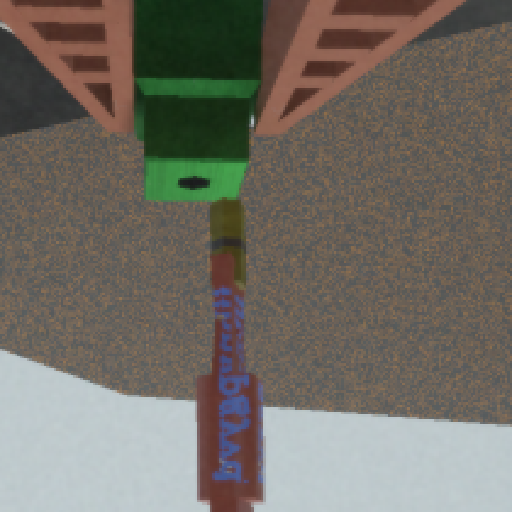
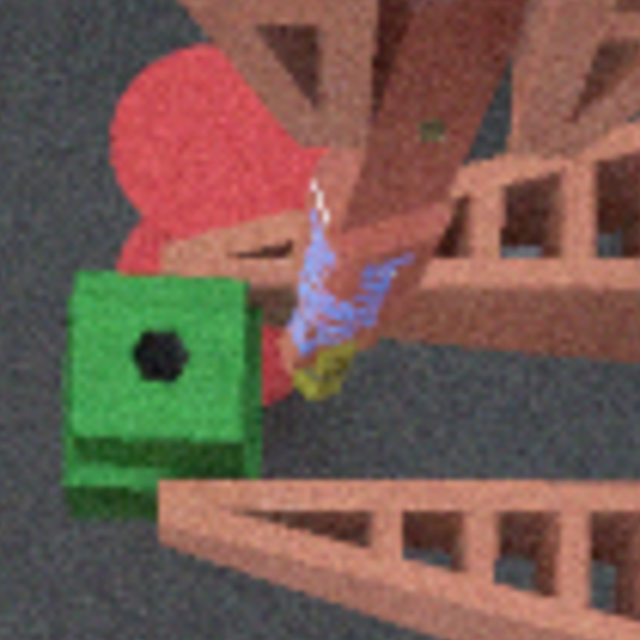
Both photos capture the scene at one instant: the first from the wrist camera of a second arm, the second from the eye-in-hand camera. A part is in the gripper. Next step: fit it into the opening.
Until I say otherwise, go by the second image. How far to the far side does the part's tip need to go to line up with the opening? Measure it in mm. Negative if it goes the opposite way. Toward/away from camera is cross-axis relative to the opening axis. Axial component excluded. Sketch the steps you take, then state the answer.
The second image: leading end at (316, 374), opening at (160, 355)
The first image: leading end at (227, 204), opening at (193, 183)
Let g be the gap along the axis, d the offset away from the second image's camera, and s the offset to the right in the second image
s ≈ 13.7 mm
In the second image it looks -2.2 mm out along the axis: 0.32 g + 0.94 d - 0.1 s = -2.2
In the first image it looks 2.7 mm out along the axis: 0.93 g - 0.02 d - 0.36 s = 2.7
Solving: g = 8.1 mm, d = -3.6 mm
=> 3.6

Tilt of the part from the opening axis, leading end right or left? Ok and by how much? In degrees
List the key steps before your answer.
Leading end at (316, 374)
50 mm back along its center line: (408, 123)
If it were straight, that would be at (351, 109)
The difference has a component of 57.5 px right
At about 15.92 px/mm, that's 57.5 / 15.92 = 3.6 mm
Its rear end leans asin(3.6 / 50) = 4° that way, so its leading end points left
=> Left, 4°

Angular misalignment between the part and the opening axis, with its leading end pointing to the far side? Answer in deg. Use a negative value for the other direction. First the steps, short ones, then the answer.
Leading end at (316, 374)
50 mm back along its center line: (408, 123)
If it were straight, that would be at (351, 109)
The difference has a component of 9.4 px to the near side
At about 16.07 px/mm, that's 9.4 / 16.07 = 0.6 mm
Its rear end leans asin(0.6 / 50) = 1° that way, so its leading end points to the far side
=> 1

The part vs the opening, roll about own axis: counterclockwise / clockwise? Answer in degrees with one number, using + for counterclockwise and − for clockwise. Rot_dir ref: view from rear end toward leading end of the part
21

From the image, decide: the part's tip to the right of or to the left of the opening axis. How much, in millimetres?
Right, 13.7 mm

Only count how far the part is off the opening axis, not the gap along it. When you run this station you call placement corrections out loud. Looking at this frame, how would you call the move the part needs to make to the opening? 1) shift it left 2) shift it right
1
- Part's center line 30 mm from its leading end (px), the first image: (230, 430)
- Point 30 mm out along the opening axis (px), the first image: (192, 386)
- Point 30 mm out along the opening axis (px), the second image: (148, 219)
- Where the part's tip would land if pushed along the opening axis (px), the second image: (312, 404)
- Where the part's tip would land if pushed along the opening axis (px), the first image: (227, 143)
